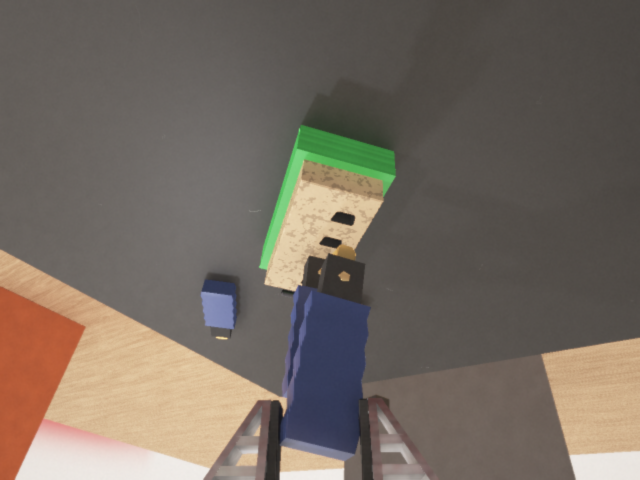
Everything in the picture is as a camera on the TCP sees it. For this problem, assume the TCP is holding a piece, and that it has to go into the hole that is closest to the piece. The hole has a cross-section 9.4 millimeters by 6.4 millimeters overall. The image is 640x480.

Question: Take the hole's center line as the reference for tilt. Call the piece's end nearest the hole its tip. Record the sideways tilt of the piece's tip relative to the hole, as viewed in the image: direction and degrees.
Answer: Right, 5°
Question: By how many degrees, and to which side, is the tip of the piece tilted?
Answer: 5° to the right
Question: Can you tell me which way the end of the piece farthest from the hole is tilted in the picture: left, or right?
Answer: Left
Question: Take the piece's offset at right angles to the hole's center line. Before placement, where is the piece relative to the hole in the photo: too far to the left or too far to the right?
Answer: It's too far to the right.
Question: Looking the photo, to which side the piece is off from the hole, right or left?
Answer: Right
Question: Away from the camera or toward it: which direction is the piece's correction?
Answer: Away from the camera.
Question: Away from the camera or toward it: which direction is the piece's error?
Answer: Toward the camera.
